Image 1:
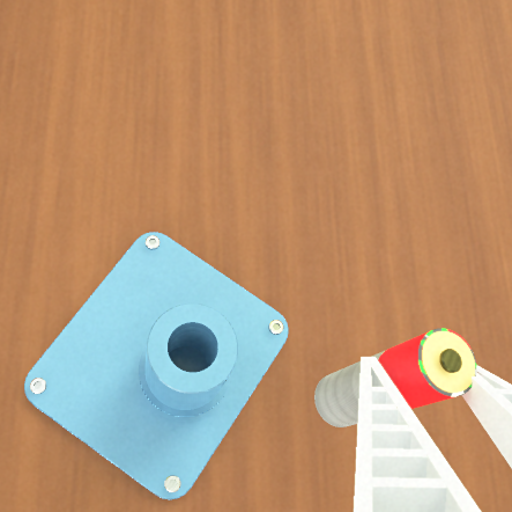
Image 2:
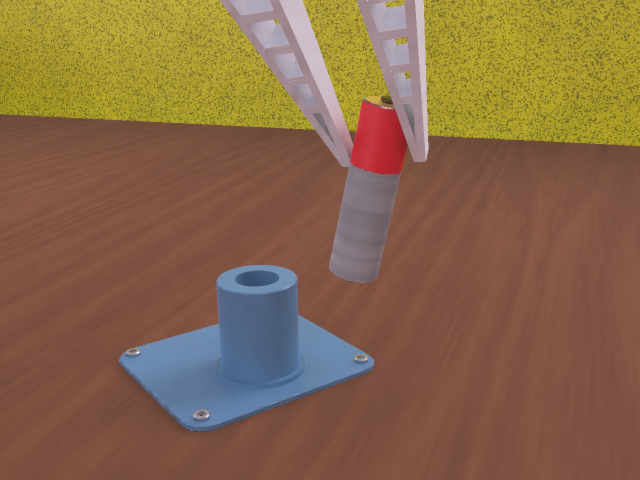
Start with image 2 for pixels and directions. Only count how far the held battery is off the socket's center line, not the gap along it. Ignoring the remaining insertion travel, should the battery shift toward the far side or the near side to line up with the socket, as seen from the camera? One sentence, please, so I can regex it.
It should shift toward the far side.
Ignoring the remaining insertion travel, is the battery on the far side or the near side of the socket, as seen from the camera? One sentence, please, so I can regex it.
It is on the near side.
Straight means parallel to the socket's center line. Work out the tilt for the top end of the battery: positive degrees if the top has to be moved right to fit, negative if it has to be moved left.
-11°
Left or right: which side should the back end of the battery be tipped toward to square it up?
Left
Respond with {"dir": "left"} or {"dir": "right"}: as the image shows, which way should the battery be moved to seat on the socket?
{"dir": "left"}
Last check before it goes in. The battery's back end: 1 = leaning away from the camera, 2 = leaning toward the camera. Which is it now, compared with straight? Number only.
2
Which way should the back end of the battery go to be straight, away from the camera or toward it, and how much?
Away from the camera, 4 degrees.
